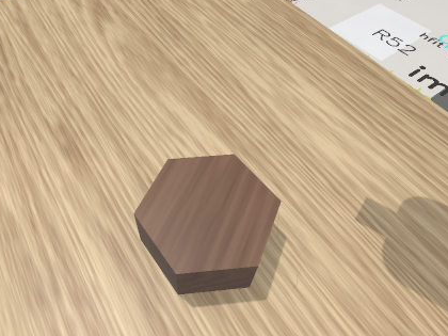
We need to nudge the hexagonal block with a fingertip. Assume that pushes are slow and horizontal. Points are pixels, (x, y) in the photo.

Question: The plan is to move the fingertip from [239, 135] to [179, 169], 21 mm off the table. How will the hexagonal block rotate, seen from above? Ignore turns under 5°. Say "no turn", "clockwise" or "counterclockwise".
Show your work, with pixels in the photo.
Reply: In the photo, it goes mostly left.
The center of mass is at [207, 221]. Projected to the push's height, it's at [208, 214].
The push's line passes above the center of mass.
Pushing left, above the center of mass, turns it counterclockwise.
Answer: counterclockwise
